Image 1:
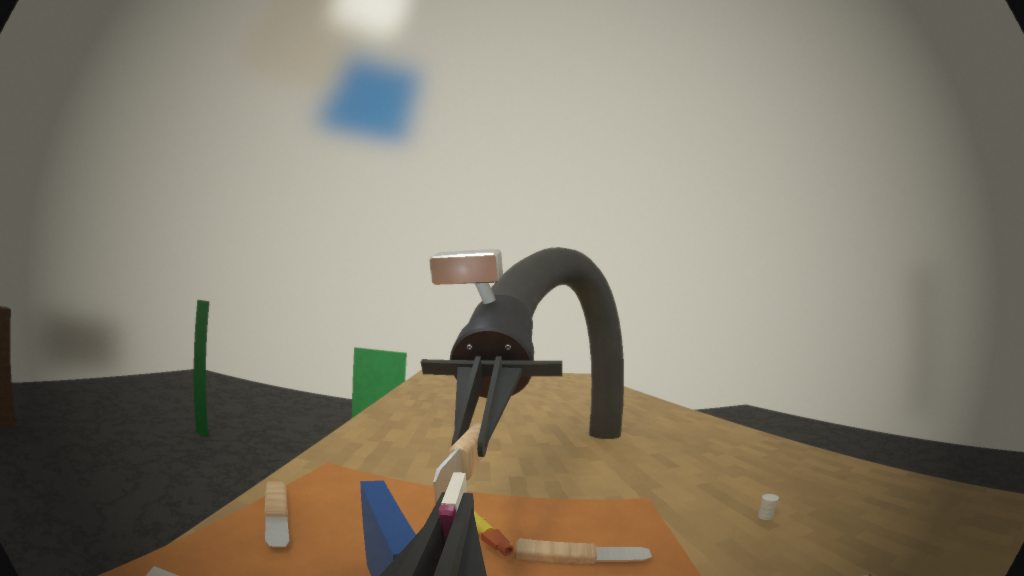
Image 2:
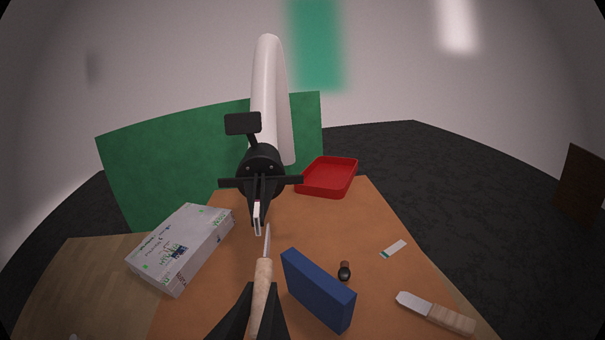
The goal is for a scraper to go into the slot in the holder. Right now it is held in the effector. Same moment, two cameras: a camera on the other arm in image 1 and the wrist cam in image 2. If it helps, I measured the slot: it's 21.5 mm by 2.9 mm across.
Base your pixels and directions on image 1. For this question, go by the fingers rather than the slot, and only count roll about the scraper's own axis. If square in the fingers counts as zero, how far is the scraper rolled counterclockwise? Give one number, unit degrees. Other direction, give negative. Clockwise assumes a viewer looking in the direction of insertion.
-2
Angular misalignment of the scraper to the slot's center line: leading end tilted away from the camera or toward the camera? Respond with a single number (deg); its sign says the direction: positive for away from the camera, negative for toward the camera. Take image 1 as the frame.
-2
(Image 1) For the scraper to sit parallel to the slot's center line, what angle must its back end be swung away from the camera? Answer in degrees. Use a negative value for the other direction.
-2
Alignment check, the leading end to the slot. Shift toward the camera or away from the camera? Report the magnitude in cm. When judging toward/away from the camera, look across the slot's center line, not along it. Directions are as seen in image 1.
0.5 cm toward
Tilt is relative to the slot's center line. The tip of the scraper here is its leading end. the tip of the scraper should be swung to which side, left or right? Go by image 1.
right
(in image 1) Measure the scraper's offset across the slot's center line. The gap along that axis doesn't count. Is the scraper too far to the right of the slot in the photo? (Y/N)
N
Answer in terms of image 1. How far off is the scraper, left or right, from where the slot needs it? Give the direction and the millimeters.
11 mm left
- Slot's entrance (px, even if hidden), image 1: [461, 495]
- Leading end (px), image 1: [435, 494]
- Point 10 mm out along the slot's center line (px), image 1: [464, 486]
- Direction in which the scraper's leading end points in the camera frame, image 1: [-0.09, -0.17, -0.98]
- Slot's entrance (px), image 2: [257, 227]
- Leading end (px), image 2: [269, 227]
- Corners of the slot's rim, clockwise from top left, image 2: [254, 218], [257, 218], [259, 235], [256, 235]
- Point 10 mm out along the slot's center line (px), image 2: [256, 233]
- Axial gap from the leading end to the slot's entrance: 0.1 cm
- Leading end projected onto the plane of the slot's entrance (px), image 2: [269, 226]
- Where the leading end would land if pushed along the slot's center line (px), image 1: [435, 495]
